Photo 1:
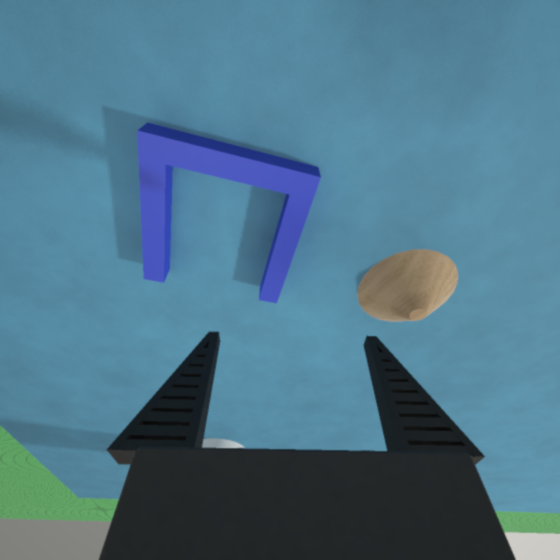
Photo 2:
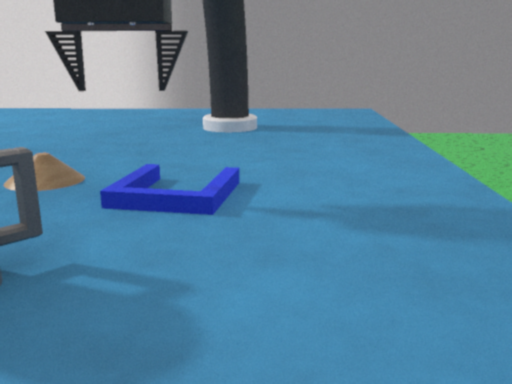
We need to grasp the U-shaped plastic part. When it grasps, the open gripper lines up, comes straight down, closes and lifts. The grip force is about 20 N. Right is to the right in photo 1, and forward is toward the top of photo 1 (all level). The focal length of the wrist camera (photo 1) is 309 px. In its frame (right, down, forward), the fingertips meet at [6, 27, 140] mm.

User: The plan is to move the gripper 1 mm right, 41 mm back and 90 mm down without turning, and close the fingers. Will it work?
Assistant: Yes

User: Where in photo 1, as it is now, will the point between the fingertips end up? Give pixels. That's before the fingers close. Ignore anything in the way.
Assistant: [288, 279]

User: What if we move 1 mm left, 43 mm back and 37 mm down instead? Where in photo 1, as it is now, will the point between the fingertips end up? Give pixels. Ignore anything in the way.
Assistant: [287, 335]

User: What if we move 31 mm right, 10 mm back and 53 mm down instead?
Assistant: [340, 279]

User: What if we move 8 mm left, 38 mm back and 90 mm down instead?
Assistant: [278, 276]

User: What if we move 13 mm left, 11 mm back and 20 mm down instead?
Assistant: [265, 321]

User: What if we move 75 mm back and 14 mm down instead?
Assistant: [289, 395]

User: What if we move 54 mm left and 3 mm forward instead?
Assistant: [171, 333]

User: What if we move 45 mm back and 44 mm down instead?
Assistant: [288, 328]

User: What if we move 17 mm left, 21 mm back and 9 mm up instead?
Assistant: [256, 382]
